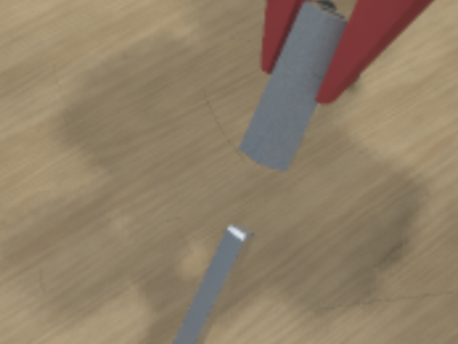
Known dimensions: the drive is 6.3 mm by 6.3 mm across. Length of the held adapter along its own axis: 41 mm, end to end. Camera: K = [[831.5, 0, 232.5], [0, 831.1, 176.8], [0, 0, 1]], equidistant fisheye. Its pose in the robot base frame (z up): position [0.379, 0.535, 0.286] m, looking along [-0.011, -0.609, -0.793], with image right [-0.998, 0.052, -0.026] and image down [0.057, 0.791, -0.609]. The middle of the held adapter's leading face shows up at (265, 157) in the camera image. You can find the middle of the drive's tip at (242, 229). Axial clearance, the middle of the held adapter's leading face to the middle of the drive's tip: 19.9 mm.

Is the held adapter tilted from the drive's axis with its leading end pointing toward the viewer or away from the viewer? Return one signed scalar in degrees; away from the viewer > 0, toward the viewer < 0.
0.7

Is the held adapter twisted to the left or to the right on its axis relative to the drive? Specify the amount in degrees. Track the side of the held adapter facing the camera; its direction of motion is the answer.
16.9° right

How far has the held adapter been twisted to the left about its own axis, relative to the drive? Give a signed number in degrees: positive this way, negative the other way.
-16.9

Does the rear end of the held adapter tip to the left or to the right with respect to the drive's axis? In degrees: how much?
0.3° left

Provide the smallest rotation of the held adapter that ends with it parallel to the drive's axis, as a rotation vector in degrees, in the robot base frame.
[1, 0, 0]

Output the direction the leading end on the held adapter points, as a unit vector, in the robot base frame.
[0.43, 0.46, -0.78]

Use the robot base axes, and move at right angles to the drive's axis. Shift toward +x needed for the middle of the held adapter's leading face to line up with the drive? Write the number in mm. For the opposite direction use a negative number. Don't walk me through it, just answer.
-1.9

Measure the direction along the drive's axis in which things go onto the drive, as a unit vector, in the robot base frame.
[0.44, 0.47, -0.77]
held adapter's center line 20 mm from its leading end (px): (296, 89)
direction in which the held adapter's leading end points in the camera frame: [-0.39, 0.86, 0.33]
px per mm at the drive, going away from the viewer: 1.4
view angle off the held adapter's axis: 72.8°
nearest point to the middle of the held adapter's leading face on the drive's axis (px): (273, 164)
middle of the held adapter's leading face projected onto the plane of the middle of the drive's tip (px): (234, 223)
